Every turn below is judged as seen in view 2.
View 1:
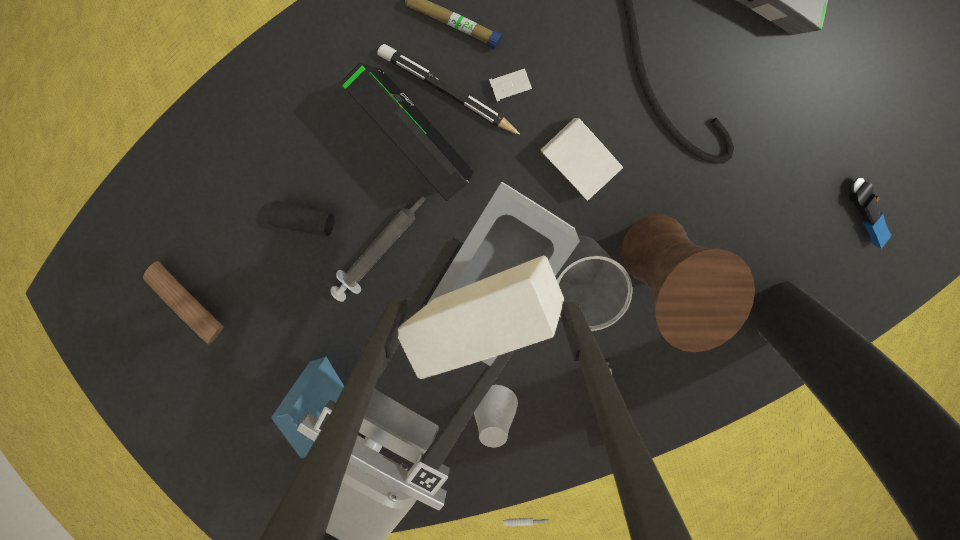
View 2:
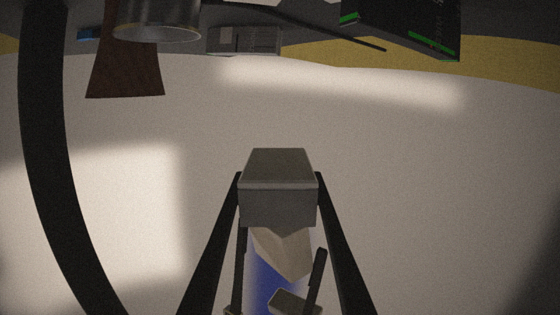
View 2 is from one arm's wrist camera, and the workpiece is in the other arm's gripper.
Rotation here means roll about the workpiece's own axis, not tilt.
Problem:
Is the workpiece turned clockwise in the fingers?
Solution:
yes
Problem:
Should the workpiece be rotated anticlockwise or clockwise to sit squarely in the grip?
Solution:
anticlockwise
